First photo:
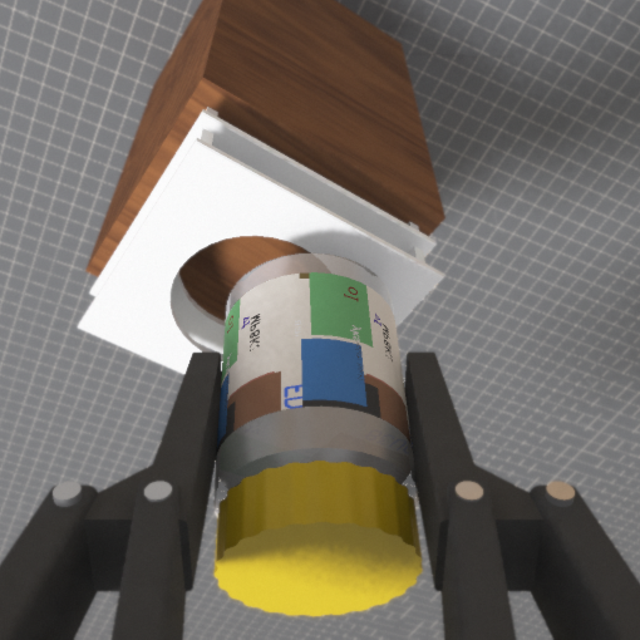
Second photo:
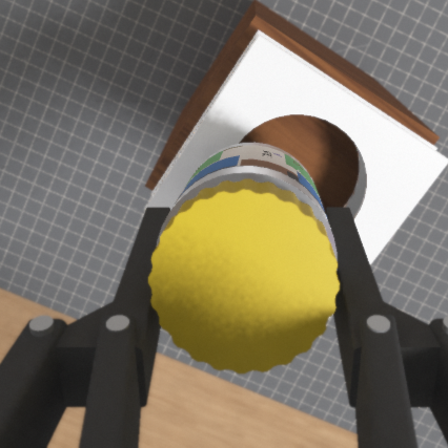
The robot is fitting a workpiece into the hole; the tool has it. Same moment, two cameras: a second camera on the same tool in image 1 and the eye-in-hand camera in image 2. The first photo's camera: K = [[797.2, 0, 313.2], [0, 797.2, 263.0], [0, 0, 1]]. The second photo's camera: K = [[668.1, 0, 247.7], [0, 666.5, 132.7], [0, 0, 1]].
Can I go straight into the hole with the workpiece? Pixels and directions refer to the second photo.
Not yet. Tilt the workpiece's tail end 7° away from the camera, pivoting on its leading end. Move the workpiece 14 mm right and 4 mm toward the camera. Then guide it straight in.

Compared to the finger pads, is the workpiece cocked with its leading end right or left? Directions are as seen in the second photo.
right
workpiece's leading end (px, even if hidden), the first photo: (309, 307)
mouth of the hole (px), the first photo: (255, 305)
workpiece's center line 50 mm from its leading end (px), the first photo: (315, 487)
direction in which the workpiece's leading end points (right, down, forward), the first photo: [-0.03, -0.69, 0.72]
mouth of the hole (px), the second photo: (296, 183)
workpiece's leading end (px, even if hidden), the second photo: (251, 208)
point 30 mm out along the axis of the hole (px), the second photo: (303, 217)
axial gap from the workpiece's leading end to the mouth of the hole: 7 mm
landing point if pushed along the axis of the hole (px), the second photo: (251, 199)
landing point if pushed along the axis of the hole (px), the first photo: (309, 289)

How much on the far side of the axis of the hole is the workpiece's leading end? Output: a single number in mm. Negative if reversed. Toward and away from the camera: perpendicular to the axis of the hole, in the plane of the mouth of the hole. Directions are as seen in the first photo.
-6

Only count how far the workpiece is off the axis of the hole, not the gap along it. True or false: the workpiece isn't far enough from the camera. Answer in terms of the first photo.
True

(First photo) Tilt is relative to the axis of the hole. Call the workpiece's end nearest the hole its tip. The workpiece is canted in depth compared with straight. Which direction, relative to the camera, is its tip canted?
Toward the camera

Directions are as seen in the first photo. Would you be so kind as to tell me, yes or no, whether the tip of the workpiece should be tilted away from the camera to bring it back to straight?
Yes
